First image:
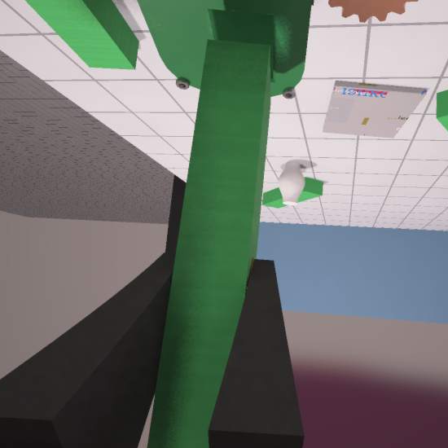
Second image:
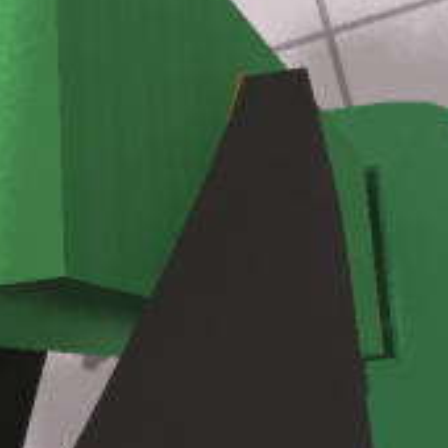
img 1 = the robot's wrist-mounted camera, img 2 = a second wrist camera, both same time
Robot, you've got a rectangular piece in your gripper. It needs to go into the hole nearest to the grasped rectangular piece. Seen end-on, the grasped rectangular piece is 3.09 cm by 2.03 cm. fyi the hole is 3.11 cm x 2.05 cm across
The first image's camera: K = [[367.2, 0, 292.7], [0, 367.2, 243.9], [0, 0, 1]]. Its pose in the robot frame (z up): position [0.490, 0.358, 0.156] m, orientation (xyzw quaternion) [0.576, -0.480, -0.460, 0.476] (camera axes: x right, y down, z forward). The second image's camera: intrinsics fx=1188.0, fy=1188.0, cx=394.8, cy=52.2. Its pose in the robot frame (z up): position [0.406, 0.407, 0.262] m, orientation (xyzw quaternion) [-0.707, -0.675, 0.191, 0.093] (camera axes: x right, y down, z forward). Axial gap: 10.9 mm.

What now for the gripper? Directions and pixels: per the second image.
It's lined up and straight, so guide it straight in.
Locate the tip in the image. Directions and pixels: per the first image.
[242, 74]
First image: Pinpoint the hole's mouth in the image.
[245, 50]
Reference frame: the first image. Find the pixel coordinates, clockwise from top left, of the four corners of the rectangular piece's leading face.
[207, 39], [269, 45], [270, 103], [221, 98]
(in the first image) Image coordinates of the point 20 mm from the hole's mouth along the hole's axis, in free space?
[240, 96]
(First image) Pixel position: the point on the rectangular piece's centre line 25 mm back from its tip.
[235, 135]
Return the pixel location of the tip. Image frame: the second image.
[310, 263]
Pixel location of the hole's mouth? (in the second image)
[323, 269]
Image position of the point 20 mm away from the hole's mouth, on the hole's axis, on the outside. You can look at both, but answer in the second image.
[299, 257]
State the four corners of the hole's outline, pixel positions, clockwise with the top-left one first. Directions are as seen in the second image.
[257, 186], [373, 170], [394, 357], [271, 372]
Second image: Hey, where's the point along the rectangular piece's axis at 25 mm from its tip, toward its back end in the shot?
[274, 243]
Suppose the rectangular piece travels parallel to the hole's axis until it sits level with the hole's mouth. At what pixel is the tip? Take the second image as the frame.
[323, 269]
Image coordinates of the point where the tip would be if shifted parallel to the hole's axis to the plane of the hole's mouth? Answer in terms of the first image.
[245, 50]
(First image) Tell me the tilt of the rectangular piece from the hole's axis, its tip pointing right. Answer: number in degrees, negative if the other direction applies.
-0.1
